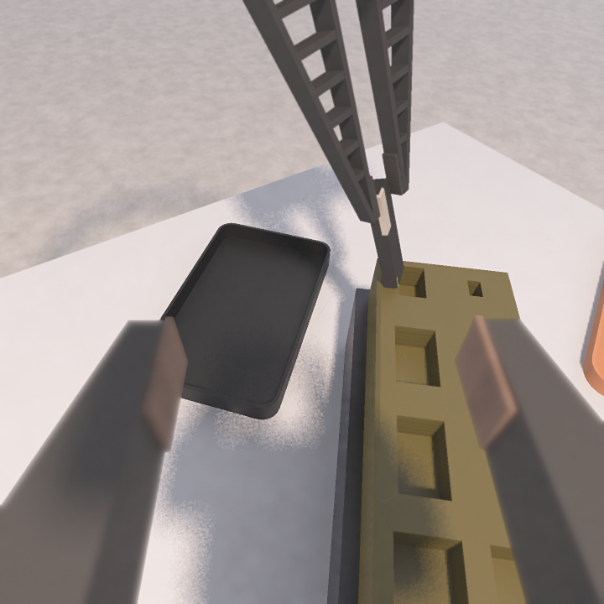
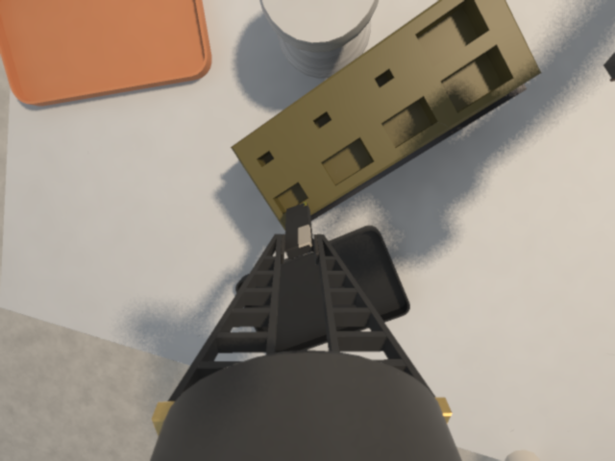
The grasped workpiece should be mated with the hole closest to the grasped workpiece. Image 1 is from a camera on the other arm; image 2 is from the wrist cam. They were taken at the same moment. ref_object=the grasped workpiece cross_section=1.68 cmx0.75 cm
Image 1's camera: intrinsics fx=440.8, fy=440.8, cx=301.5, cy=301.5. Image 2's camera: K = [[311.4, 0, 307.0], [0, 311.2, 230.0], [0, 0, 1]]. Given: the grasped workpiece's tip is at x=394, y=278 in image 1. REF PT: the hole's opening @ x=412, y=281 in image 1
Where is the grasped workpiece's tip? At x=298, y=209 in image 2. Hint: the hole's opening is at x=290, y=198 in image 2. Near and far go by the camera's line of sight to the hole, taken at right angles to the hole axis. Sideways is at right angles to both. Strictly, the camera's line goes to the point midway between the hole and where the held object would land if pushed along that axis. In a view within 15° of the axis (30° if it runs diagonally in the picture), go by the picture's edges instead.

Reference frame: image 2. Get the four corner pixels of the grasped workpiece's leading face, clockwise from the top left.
x=287, y=209, x=306, y=202, x=308, y=209, x=290, y=215

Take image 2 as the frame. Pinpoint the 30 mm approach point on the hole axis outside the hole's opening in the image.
x=284, y=202

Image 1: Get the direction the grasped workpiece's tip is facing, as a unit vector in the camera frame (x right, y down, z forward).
[0.28, 0.71, 0.64]

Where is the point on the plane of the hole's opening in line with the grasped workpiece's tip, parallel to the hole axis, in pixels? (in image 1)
x=394, y=280

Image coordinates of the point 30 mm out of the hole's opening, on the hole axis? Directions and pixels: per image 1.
x=425, y=240

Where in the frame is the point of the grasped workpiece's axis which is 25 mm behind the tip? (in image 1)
x=387, y=243

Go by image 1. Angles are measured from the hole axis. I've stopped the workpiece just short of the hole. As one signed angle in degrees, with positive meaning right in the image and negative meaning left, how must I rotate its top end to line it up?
20°

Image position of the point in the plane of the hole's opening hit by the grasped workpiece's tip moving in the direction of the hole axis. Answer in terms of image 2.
x=298, y=208

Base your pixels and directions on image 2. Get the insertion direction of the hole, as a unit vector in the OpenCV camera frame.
[0.09, -0.20, 0.97]

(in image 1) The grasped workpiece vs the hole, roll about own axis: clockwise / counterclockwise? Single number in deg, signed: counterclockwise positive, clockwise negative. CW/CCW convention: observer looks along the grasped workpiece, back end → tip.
-13

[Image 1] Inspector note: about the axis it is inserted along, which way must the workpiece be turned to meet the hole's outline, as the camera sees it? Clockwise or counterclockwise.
counterclockwise

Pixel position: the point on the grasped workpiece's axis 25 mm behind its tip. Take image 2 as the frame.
x=298, y=224

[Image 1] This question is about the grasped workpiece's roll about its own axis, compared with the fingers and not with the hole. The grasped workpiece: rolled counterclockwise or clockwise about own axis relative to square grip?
Counterclockwise

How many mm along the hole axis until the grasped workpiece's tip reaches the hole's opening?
1 mm
